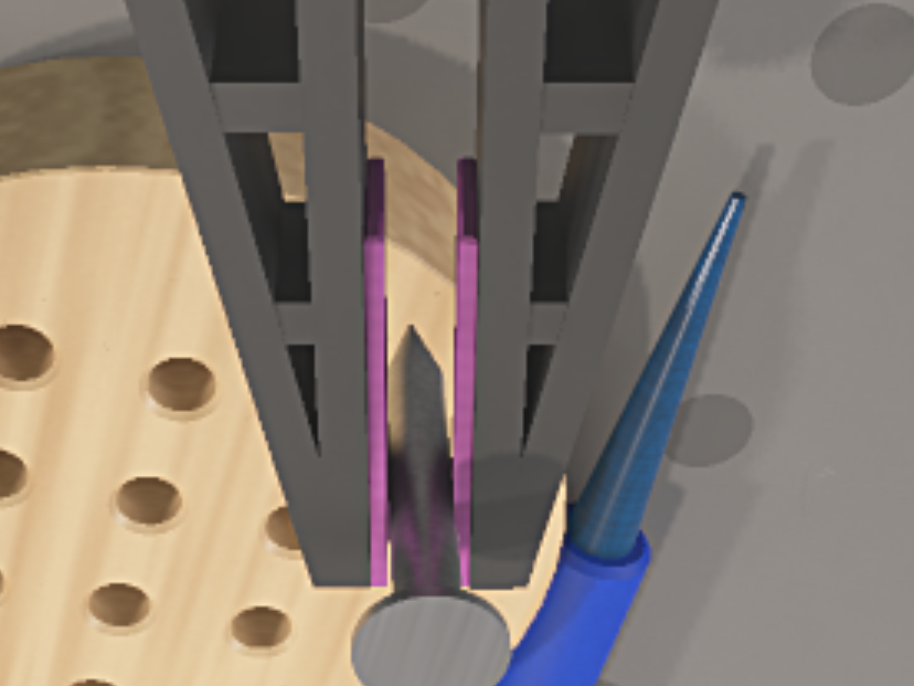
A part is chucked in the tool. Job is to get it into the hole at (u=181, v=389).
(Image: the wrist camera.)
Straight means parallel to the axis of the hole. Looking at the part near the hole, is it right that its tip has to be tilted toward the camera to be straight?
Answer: Yes
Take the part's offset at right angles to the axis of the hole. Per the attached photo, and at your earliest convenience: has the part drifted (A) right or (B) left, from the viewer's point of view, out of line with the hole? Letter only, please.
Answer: A
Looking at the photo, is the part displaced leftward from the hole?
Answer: No
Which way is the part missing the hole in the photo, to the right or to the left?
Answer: It's missing it to the right.
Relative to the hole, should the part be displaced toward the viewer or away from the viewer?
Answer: Away from the viewer
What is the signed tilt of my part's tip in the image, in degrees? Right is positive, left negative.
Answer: 2°
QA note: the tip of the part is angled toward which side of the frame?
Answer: Right
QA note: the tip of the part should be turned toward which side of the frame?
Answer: Left
